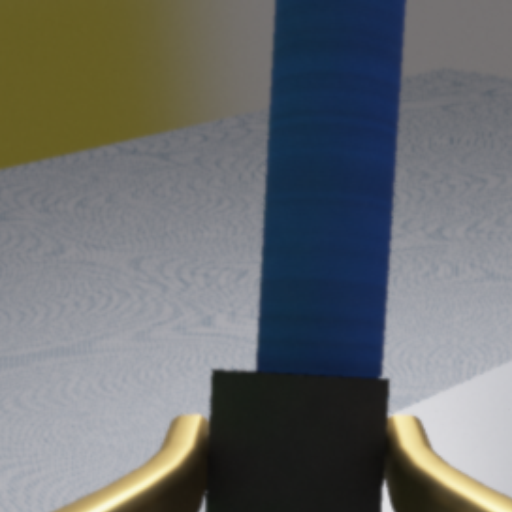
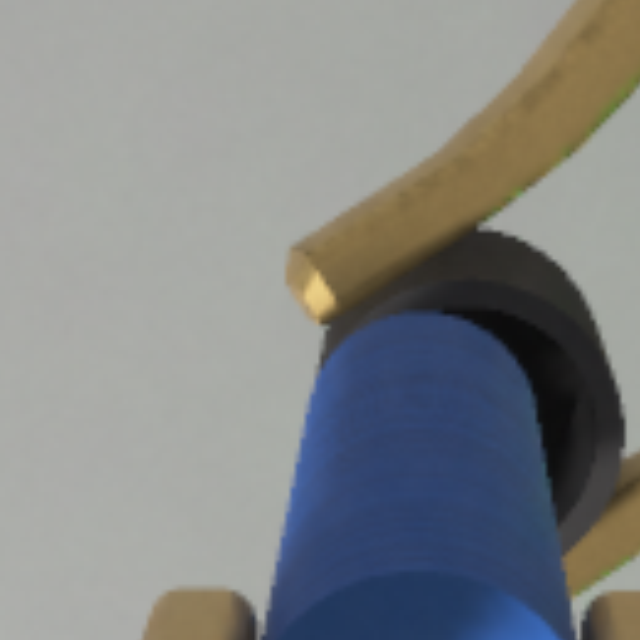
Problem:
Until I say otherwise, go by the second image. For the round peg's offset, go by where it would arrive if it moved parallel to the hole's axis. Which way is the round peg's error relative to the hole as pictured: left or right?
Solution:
Left

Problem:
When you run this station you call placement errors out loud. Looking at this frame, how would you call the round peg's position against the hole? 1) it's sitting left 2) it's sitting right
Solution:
1

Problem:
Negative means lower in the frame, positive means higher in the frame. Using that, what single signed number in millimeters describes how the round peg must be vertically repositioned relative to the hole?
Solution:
-1.0 mm

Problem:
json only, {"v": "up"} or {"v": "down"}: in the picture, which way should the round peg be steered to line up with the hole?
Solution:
{"v": "down"}

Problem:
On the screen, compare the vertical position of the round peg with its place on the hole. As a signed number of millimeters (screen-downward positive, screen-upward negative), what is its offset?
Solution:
-1.0 mm
